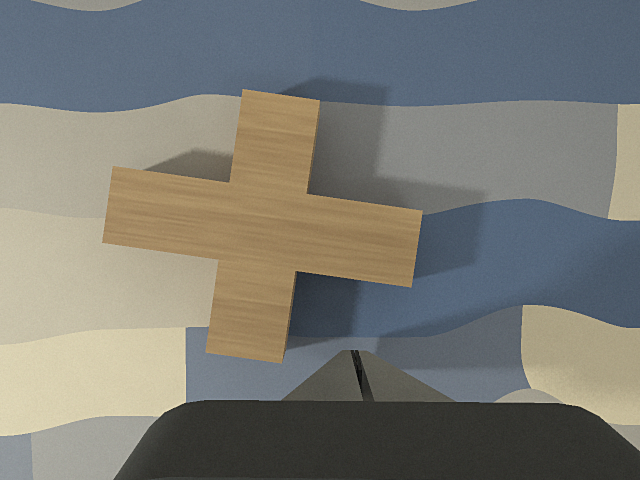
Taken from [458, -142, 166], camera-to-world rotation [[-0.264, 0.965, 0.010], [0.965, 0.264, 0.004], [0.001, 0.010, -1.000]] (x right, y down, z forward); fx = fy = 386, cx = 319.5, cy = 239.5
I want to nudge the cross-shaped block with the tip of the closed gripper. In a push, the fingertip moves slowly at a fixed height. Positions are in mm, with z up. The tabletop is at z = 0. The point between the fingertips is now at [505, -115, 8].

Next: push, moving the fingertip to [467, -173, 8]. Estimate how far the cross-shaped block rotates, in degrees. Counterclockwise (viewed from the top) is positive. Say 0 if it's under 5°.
-22
